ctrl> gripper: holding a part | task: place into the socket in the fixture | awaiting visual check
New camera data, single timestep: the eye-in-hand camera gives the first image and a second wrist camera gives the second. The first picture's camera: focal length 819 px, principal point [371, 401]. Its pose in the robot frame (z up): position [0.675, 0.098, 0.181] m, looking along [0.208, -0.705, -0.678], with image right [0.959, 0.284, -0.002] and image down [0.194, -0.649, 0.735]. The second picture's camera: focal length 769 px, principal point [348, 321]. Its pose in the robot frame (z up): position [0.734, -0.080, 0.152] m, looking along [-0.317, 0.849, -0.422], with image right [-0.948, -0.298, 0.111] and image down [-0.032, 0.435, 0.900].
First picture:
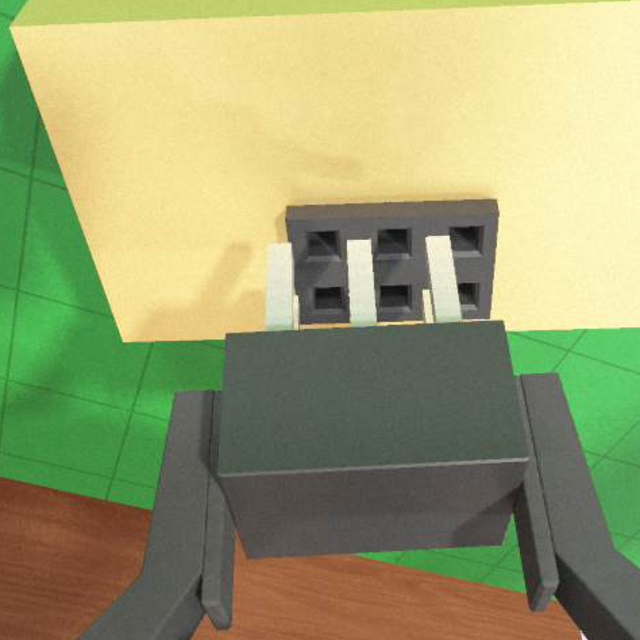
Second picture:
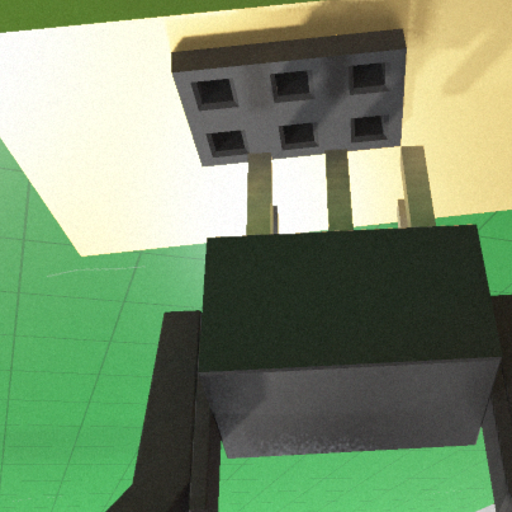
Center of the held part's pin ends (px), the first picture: [359, 275]
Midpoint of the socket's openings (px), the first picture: [393, 272]
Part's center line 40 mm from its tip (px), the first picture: [373, 499]
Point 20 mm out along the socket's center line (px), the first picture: [395, 352]
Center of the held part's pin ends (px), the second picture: [337, 184]
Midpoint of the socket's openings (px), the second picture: [296, 112]
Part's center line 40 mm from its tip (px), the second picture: [350, 399]
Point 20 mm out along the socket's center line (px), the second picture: [307, 217]
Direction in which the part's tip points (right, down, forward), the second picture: [-0.06, -0.83, 0.56]
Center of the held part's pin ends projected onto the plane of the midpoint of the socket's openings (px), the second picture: [331, 137]
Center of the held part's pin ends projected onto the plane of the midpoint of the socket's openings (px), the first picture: [360, 239]
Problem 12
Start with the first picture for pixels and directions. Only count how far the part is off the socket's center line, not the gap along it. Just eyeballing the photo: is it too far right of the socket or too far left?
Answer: It's too far left.
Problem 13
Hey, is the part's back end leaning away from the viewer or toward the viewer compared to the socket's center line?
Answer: Away
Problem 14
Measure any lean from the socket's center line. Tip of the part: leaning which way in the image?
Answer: Left
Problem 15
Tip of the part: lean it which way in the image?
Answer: Right
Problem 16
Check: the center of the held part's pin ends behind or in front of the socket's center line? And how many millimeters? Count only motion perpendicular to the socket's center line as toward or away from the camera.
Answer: In front, 7.1 mm
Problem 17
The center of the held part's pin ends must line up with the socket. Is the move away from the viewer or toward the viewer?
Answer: Away
